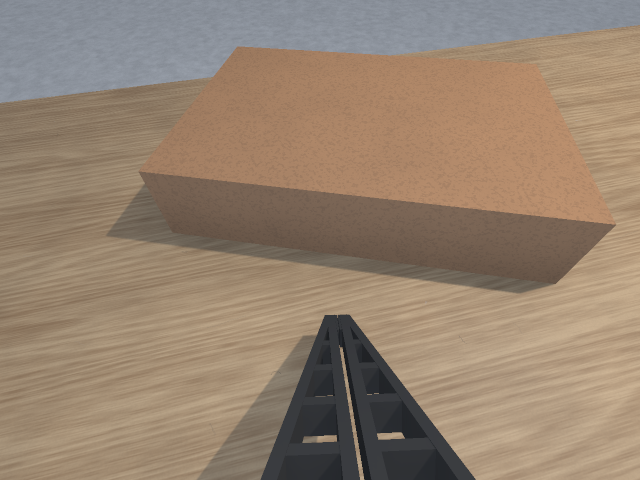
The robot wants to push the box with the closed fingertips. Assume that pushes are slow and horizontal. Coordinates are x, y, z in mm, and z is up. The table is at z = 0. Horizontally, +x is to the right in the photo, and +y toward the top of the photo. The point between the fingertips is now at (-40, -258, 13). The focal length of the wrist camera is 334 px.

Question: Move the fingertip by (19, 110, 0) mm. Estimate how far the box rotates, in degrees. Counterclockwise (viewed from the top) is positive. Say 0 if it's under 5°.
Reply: 0
